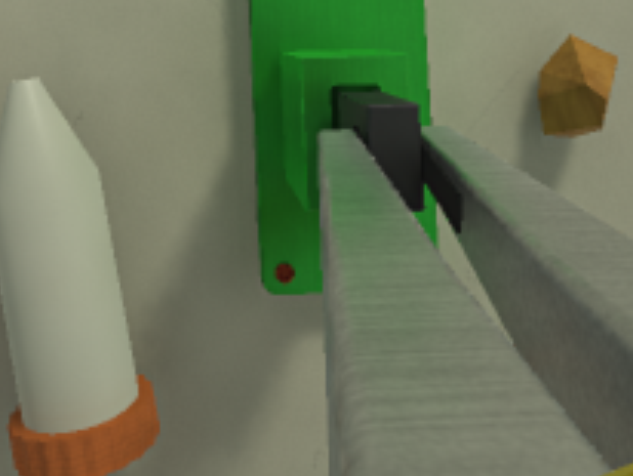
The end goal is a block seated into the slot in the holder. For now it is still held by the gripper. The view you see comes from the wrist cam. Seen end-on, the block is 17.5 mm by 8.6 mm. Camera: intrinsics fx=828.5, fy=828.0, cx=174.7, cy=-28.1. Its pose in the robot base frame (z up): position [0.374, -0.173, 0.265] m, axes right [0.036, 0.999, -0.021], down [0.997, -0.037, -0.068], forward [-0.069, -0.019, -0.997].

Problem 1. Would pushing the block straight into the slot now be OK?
Yes. It's lined up and straight, so slide it straight in.
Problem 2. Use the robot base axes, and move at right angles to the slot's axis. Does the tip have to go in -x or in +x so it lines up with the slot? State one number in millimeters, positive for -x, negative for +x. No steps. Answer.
0
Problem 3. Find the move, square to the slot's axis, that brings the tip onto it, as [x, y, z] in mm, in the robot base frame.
[-0.4, -0.2, 0.0]
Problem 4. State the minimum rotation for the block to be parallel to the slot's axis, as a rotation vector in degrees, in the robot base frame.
[0, 0, 0]
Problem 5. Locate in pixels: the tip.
x=361, y=136
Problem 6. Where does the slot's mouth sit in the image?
x=357, y=132
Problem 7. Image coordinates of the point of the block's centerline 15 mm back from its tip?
x=378, y=147
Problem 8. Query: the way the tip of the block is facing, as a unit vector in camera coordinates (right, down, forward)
[0.02, 0.07, 1.00]
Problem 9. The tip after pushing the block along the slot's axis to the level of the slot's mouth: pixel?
x=358, y=134
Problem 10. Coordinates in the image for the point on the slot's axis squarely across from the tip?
x=360, y=134
